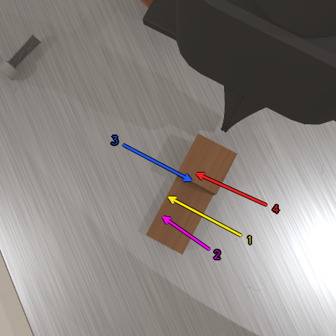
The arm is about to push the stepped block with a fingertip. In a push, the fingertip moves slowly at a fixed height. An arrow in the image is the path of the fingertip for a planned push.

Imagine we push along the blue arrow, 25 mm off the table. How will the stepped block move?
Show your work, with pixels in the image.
The push goes from (123, 145) to (190, 180).
In the image, it goes mostly right.
The center of mass is at (195, 184).
The push's line passes through the center of mass.
Pushing right, through the center of mass, slides it with almost no turn.
Answer: It slides along with almost no turn.
